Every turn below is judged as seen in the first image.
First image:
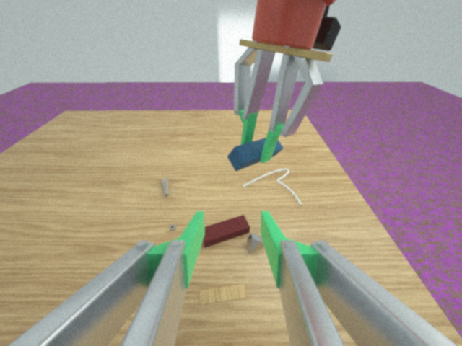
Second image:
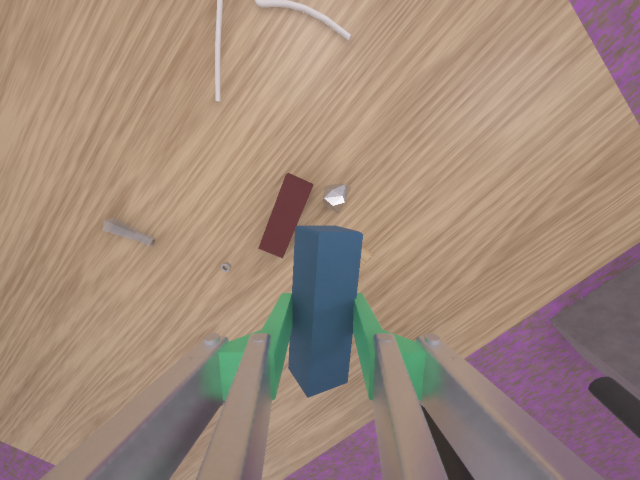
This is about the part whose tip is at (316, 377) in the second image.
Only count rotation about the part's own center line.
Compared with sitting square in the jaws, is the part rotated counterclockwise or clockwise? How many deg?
clockwise, 30°
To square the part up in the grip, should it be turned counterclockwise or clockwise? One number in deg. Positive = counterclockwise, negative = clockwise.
30
